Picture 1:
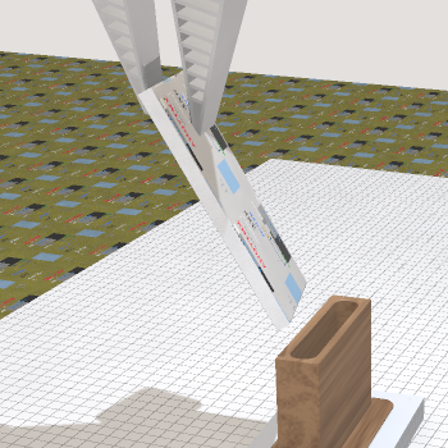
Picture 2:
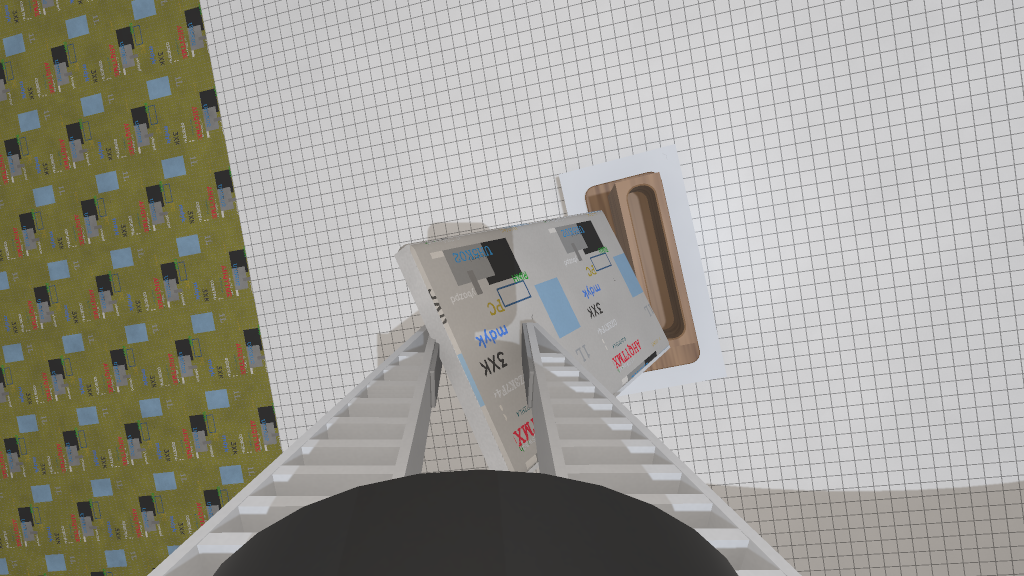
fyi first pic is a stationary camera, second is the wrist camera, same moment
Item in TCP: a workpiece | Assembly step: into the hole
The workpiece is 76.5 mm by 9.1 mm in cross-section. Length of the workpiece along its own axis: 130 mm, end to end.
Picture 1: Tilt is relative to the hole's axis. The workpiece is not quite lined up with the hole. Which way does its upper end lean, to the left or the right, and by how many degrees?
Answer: To the left, 28°

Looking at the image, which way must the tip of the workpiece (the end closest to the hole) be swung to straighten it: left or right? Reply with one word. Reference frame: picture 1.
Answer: left

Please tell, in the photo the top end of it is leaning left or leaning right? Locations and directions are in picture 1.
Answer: left

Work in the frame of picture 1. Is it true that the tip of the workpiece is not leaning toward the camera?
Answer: No

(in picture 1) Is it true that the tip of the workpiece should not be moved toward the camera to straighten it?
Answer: Yes

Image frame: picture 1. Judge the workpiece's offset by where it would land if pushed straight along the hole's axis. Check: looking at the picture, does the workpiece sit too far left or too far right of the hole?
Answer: Too far left

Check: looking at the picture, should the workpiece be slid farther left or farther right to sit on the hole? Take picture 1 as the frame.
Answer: Farther right

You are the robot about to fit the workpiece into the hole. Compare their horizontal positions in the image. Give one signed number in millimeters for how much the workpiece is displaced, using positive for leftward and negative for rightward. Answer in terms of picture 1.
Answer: +17.0 mm
